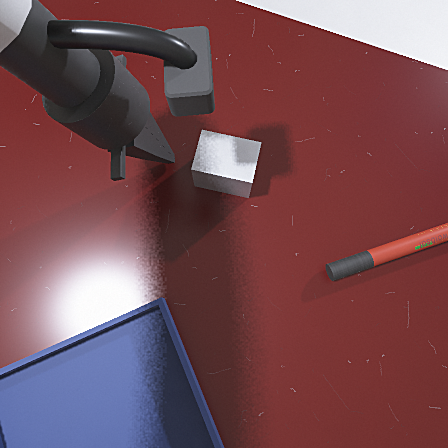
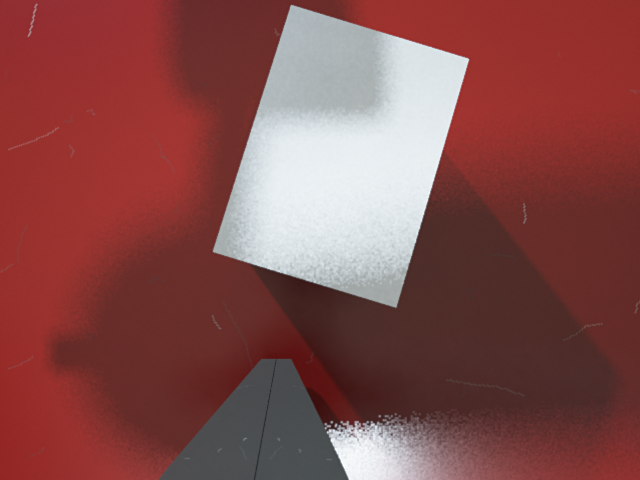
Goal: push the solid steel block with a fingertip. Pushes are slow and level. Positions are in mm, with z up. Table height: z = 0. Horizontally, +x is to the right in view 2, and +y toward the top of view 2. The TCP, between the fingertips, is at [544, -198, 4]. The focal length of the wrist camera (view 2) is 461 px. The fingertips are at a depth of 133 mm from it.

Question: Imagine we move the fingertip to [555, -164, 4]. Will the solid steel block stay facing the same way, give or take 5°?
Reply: Yes.

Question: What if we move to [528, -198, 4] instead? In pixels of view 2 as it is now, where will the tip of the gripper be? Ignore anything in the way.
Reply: [220, 367]
